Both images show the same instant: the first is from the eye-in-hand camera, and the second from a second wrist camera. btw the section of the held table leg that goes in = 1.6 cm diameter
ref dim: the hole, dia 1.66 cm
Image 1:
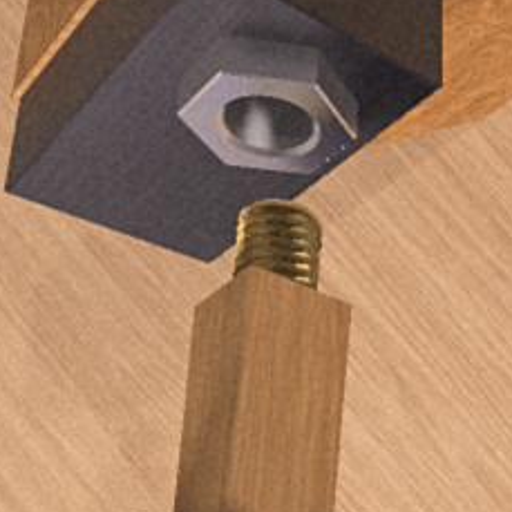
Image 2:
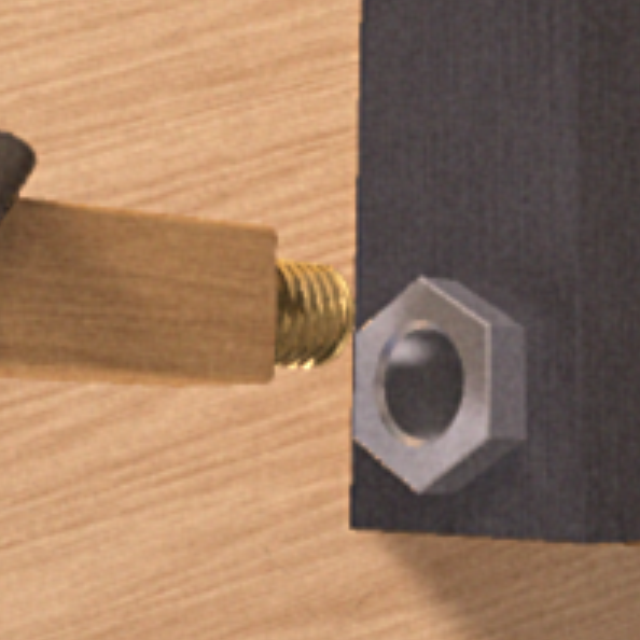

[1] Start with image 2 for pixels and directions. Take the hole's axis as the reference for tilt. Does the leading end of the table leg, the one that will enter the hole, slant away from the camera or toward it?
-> away
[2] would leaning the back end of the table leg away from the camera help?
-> yes
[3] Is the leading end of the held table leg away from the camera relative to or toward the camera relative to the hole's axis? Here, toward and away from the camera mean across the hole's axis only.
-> away
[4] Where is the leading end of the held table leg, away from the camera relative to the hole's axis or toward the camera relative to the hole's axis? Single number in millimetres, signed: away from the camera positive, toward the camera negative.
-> 10
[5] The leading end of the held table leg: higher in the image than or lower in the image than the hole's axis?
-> higher
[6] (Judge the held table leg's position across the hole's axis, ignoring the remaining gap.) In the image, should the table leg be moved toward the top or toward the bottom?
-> Bottom
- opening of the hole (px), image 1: (268, 127)
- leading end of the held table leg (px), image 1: (281, 221)
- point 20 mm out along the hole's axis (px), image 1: (262, 219)
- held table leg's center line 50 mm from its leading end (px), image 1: (259, 459)
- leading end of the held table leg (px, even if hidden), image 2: (319, 315)
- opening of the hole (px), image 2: (417, 383)
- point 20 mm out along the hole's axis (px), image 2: (320, 377)
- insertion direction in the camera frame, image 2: [0.69, 0.17, 0.71]
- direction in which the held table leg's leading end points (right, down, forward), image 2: [0.65, 0.16, 0.74]
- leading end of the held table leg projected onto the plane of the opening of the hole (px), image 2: (375, 321)
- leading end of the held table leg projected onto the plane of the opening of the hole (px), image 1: (285, 169)
